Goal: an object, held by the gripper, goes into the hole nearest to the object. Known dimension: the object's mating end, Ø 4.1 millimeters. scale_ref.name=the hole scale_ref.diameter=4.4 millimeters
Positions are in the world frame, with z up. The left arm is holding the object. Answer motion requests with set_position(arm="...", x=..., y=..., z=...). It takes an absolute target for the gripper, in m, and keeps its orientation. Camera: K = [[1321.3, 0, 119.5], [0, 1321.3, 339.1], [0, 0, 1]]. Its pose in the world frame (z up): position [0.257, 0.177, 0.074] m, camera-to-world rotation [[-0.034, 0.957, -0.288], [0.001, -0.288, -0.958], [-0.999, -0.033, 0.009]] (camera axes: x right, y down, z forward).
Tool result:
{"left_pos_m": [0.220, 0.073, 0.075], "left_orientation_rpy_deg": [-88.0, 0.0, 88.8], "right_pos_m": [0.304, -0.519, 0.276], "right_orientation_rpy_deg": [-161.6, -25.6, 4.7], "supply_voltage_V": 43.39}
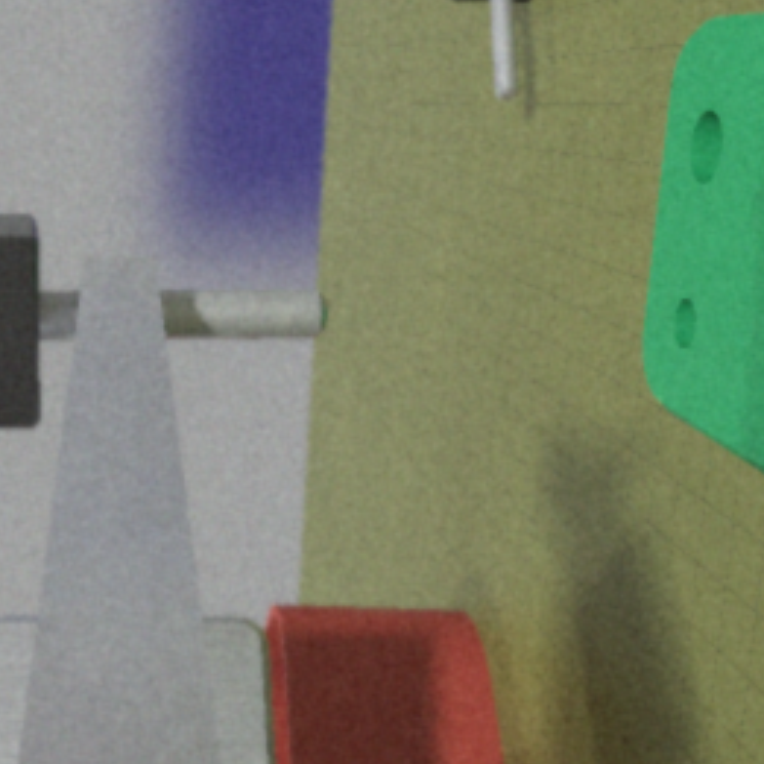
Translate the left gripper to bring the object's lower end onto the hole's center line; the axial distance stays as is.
set_position(arm="left", x=0.219, y=0.070, z=0.075)
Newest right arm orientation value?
[-161.6, -25.6, 4.7]
